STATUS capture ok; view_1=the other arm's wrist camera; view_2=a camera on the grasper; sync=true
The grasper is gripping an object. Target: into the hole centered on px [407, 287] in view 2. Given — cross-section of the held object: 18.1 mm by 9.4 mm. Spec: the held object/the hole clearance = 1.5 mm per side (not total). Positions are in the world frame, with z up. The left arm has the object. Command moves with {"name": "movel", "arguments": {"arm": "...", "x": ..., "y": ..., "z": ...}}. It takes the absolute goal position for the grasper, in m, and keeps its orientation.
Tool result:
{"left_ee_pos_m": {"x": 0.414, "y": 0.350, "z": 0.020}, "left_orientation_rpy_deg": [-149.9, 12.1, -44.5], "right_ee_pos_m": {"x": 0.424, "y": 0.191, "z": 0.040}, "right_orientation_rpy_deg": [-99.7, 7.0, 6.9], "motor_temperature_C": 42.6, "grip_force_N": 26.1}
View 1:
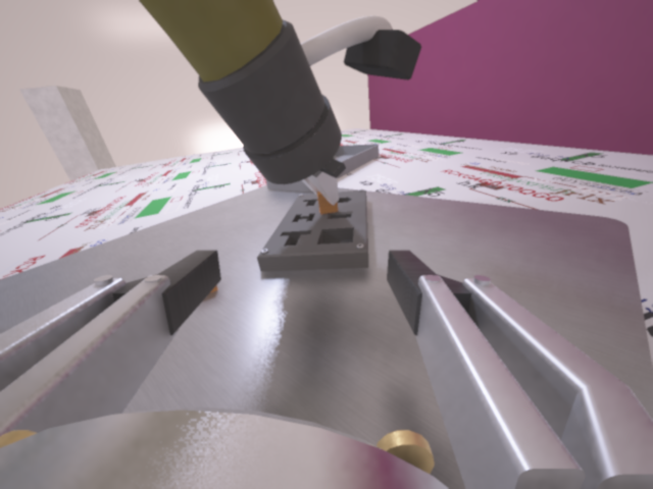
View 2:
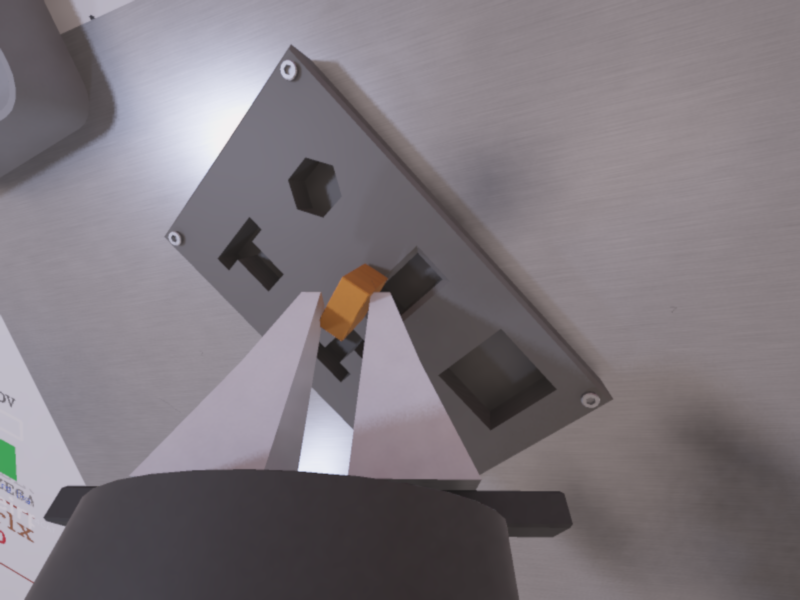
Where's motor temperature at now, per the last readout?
42.6 C
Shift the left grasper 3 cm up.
{"name": "movel", "arguments": {"arm": "left", "x": 0.414, "y": 0.350, "z": 0.050}}
